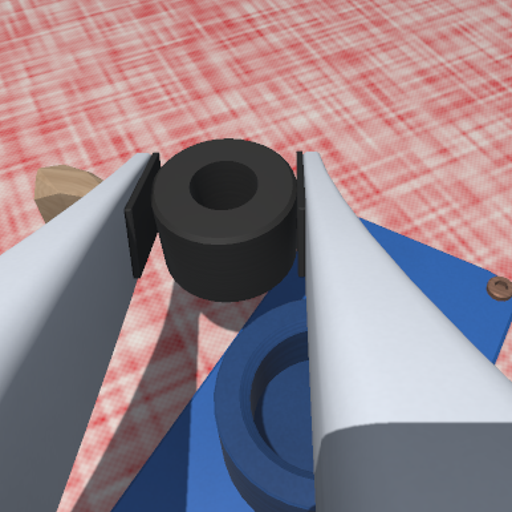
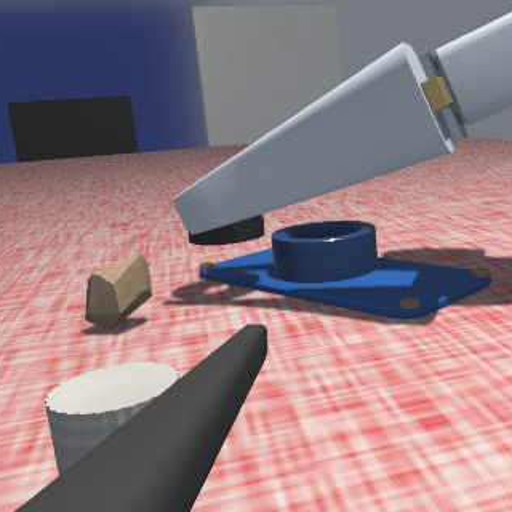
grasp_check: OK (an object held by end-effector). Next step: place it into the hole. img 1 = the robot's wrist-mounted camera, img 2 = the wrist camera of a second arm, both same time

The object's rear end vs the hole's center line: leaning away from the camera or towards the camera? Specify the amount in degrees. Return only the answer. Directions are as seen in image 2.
0°

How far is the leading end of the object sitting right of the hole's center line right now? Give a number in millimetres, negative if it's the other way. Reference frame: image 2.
-40

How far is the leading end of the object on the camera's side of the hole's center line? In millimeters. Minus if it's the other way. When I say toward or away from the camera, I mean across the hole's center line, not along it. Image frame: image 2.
+7

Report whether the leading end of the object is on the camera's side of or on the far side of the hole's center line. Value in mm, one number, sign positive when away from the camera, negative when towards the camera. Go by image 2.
-7
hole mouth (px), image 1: (327, 390)
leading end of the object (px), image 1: (231, 247)
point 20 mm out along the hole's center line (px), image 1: (331, 338)
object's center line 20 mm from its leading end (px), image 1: (224, 186)
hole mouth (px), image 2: (323, 230)
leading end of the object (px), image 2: (227, 237)
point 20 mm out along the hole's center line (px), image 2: (319, 183)
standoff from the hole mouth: 2 mm
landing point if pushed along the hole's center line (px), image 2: (228, 242)
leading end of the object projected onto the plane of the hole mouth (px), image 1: (231, 253)
